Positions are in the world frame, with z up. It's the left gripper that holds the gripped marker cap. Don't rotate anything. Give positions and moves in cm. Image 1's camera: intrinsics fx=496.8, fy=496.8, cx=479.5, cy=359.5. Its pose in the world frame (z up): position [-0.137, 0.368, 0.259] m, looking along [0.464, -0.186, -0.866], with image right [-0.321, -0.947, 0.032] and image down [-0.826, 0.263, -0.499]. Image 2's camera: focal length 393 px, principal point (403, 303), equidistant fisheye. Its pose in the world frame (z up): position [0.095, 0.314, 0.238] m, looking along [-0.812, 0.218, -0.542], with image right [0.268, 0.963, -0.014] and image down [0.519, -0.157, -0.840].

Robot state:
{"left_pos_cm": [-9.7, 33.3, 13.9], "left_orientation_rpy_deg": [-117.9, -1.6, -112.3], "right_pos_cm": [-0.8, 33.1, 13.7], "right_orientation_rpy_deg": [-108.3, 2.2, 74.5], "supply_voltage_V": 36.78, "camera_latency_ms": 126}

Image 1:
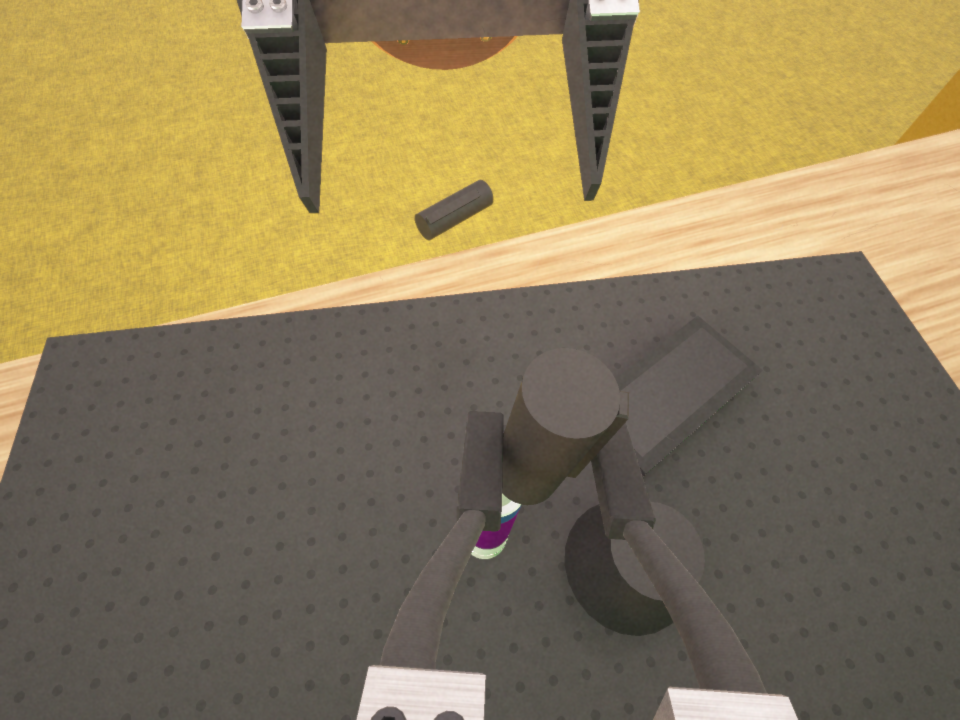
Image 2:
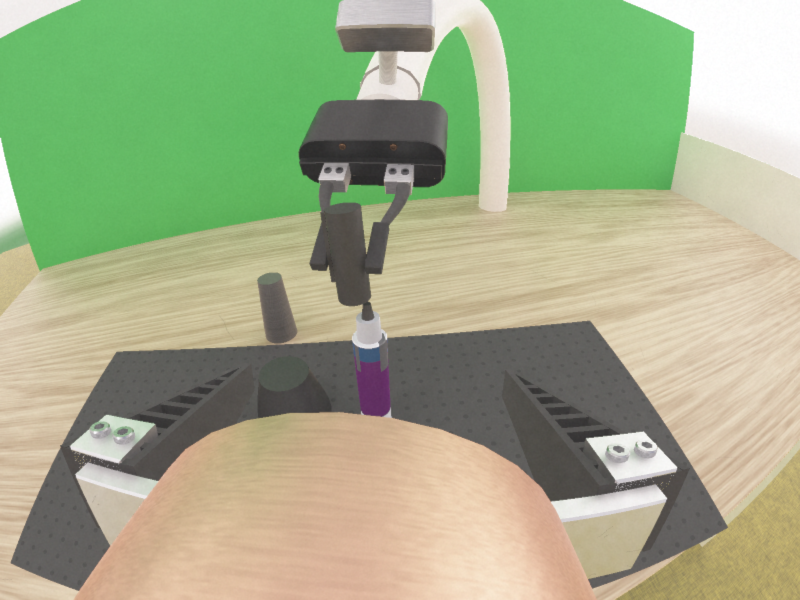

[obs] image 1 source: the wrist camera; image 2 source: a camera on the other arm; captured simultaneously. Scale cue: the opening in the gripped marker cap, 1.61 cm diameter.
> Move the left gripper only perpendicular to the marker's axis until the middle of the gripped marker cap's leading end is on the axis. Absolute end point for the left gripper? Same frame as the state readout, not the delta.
[-9.1, 33.9, 13.9]

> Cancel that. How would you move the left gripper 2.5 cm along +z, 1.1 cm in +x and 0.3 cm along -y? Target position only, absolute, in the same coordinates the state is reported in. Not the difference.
[-8.6, 33.0, 16.4]
